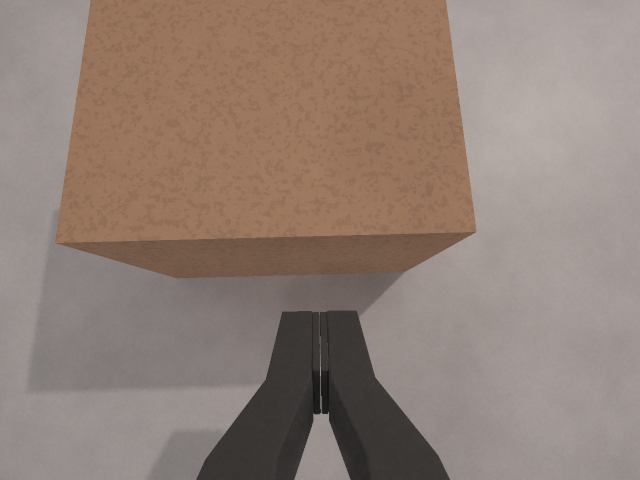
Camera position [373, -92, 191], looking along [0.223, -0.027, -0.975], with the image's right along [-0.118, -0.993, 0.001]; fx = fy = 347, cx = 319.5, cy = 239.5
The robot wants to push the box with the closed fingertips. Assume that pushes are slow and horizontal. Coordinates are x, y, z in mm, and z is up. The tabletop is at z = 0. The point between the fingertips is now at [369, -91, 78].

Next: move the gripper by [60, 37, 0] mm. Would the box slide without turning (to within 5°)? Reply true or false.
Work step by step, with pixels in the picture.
The push goes from [319, 333] to [193, 168].
In the picture, it goes mostly up.
The center of mass is at [282, 163]. Projected to the push's height, it's at [272, 123].
The push's line passes left of the center of mass.
Pushing up, left of the center of mass, turns it clockwise.
Answer: false
